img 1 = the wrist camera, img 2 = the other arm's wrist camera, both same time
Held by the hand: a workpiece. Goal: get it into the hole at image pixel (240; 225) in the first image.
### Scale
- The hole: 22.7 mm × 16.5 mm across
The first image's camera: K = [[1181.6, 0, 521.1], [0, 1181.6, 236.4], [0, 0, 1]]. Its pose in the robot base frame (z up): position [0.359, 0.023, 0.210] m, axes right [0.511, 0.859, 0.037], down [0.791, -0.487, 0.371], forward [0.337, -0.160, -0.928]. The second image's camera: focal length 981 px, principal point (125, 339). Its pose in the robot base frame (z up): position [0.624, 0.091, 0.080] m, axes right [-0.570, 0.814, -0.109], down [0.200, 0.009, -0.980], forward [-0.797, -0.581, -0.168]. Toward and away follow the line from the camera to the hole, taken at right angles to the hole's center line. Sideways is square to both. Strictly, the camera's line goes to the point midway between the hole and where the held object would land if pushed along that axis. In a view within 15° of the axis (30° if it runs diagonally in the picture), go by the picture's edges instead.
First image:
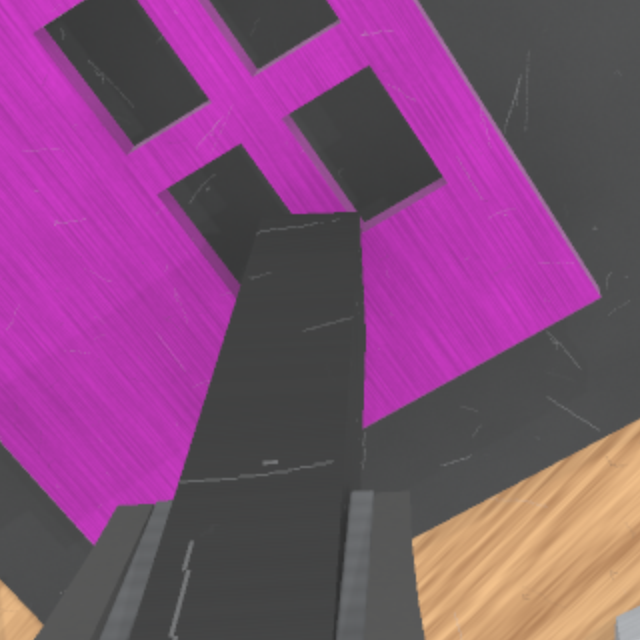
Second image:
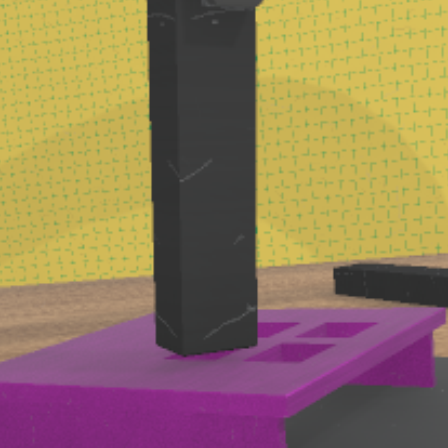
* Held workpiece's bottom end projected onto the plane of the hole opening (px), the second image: (207, 361)
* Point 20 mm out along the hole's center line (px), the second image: (202, 278)
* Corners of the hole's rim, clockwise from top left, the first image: (156, 194), (240, 143), (322, 256), (240, 304)

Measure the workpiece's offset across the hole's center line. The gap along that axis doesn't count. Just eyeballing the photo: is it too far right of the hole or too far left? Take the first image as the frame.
It's too far right.

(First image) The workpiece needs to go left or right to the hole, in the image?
Left
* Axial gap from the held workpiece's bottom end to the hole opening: 3.9 mm
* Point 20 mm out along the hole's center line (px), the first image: (215, 275)
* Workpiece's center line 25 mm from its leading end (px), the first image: (306, 337)
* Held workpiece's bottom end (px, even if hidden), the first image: (315, 275)

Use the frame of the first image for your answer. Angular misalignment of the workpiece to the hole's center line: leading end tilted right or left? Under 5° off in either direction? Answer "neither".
neither

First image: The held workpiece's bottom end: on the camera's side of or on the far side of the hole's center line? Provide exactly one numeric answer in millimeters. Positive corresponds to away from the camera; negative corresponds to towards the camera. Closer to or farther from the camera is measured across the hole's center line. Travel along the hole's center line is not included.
1.6

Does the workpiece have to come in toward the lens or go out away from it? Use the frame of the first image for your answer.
in

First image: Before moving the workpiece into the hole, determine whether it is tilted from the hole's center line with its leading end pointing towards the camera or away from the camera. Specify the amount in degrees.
4° away
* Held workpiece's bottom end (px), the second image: (206, 346)

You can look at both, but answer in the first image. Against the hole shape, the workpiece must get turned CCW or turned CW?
CCW

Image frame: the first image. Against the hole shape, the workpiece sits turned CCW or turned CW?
CW
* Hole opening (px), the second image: (209, 351)
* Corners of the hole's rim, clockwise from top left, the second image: (161, 359), (204, 342), (255, 342), (214, 360)
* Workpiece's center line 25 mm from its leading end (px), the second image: (204, 250)
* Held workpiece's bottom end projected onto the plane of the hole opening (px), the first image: (318, 265)
